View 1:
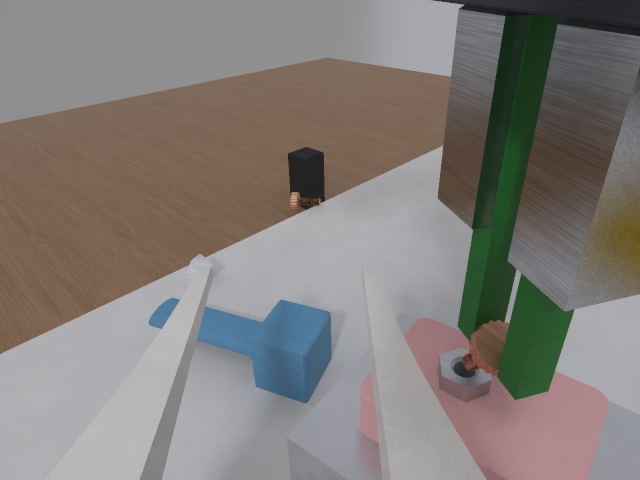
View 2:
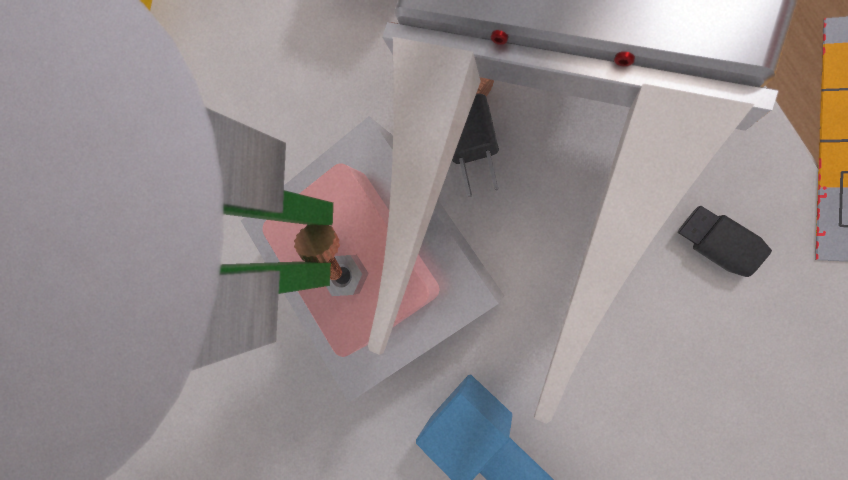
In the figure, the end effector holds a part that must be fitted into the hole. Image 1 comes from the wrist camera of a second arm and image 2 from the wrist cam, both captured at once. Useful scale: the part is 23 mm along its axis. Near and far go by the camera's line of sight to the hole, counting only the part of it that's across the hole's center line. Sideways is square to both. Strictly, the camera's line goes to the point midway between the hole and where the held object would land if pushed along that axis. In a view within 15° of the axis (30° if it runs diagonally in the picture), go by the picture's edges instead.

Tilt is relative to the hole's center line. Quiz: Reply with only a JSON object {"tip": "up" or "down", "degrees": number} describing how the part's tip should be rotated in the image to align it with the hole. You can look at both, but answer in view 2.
{"tip": "up", "degrees": 32}
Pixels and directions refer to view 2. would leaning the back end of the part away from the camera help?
yes
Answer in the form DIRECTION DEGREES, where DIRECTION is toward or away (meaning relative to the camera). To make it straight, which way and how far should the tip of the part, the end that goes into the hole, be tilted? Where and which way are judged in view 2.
toward 9
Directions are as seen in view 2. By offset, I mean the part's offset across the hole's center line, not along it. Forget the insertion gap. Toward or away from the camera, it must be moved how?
Toward the camera
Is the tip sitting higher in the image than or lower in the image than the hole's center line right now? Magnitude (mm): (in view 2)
1.0 mm higher
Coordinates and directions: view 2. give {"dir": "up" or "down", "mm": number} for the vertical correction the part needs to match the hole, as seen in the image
{"dir": "down", "mm": 1.0}
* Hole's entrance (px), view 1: [464, 367]
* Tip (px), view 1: [470, 361]
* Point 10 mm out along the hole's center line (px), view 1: [469, 344]
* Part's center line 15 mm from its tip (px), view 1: [489, 351]
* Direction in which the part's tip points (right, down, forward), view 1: [-0.08, 0.45, 0.89]
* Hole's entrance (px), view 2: [341, 275]
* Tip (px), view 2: [334, 273]
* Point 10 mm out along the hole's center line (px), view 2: [328, 277]
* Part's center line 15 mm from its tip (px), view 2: [322, 251]
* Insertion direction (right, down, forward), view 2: [0.25, 0.03, 0.97]
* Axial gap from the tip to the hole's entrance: 2.7 mm
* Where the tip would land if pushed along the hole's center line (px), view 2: [338, 273]
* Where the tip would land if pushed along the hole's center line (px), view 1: [469, 368]
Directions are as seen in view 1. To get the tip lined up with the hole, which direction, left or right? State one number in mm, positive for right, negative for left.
-1.5
